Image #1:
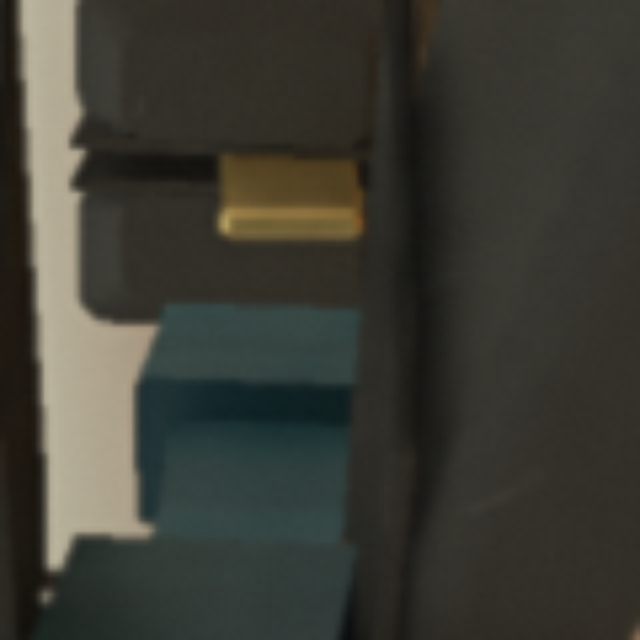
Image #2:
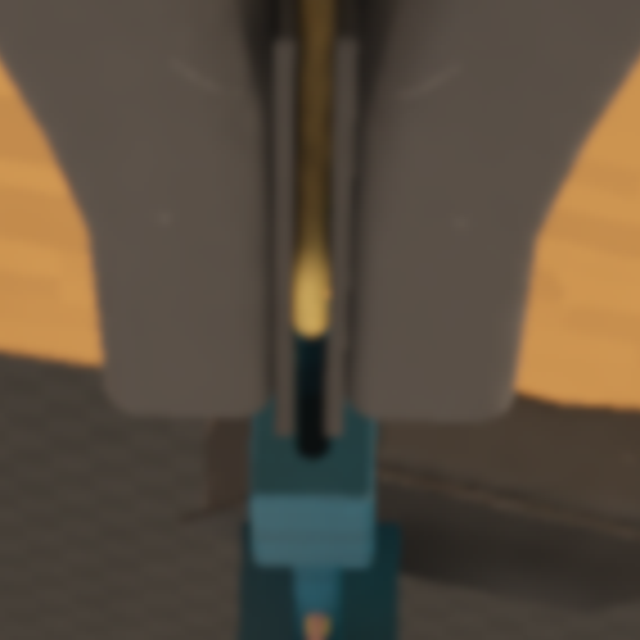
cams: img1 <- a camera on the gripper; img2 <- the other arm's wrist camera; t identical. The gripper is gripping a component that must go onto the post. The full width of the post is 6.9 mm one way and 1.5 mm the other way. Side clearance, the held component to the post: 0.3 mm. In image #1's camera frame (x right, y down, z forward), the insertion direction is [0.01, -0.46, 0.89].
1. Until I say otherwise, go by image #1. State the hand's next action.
Swing the component's back end 7 degrees right, pivoting on its leading end. Then slide it straight on.
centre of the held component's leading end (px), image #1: (299, 378)
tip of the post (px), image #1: (291, 225)
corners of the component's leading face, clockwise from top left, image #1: (163, 300), (438, 310), (434, 454), (164, 444)
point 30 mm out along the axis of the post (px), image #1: (302, 449)
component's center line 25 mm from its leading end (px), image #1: (237, 590)
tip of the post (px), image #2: (312, 267)
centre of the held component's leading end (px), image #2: (314, 396)
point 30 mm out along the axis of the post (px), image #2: (309, 436)
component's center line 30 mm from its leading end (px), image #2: (318, 586)
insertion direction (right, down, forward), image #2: [0.01, -0.26, -0.97]
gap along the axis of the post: 21.9 mm
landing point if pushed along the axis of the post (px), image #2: (317, 266)
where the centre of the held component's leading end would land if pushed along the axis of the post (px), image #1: (291, 220)
